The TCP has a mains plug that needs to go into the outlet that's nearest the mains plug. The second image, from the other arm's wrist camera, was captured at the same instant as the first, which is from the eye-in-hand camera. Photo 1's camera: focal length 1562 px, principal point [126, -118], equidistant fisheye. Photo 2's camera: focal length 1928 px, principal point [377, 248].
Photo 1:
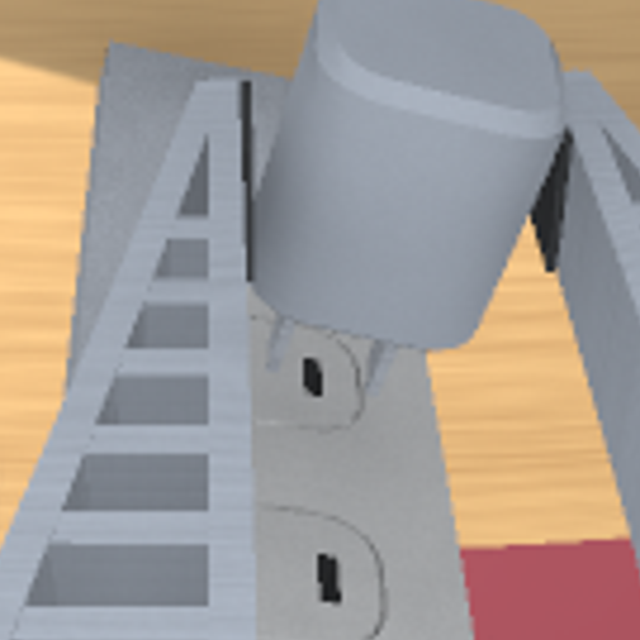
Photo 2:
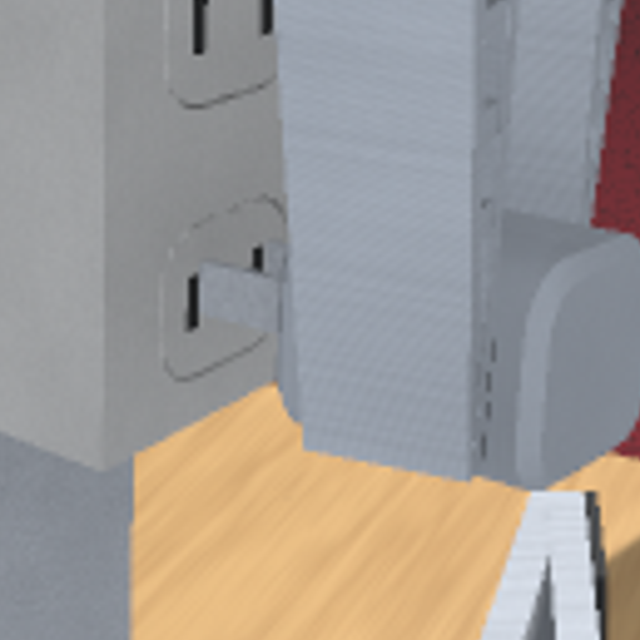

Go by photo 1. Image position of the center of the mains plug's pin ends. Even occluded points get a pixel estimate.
[322, 368]
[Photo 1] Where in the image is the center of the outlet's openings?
[264, 368]
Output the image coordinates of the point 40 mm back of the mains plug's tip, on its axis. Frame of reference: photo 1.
[423, 108]
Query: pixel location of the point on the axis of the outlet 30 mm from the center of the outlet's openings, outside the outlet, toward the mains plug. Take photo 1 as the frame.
[331, 178]
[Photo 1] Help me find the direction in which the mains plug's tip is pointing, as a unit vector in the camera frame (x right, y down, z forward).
[-0.21, 0.87, 0.44]
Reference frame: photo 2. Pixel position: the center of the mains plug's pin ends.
[234, 275]
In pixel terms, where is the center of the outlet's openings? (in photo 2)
[226, 287]
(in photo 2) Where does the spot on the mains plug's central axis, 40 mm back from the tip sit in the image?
[526, 347]
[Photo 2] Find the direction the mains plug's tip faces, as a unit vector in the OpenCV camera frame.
[-0.83, -0.19, 0.52]
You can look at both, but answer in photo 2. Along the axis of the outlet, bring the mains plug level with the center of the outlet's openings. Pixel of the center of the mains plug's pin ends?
[198, 263]
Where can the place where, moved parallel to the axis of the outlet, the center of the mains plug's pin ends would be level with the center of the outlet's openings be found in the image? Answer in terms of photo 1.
[309, 401]
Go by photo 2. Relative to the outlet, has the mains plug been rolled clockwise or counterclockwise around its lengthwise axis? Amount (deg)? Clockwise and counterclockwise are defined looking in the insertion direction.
Clockwise, 5°
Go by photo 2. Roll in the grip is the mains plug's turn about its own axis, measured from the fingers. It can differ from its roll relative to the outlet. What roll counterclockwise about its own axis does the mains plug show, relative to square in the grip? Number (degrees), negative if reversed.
-6
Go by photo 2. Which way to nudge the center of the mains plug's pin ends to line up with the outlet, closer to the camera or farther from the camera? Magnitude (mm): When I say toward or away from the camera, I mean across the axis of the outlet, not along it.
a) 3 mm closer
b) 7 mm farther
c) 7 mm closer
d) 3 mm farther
b
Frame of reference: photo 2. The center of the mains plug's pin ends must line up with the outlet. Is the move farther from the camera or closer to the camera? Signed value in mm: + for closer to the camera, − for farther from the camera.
-7
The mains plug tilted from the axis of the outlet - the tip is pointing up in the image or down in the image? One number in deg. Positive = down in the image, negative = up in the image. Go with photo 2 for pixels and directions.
3
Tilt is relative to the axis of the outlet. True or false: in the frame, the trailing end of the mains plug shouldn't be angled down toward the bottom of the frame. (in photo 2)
False
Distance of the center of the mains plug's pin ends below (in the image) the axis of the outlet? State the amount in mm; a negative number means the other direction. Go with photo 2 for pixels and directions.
-2
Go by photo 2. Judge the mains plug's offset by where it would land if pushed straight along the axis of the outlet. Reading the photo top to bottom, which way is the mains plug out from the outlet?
Toward the top
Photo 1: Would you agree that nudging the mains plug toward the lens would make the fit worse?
Yes
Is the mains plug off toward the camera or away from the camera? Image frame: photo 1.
toward the camera
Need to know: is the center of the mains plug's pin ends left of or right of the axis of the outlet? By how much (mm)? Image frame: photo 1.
Right, 7 mm
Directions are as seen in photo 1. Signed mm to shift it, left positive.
7 mm
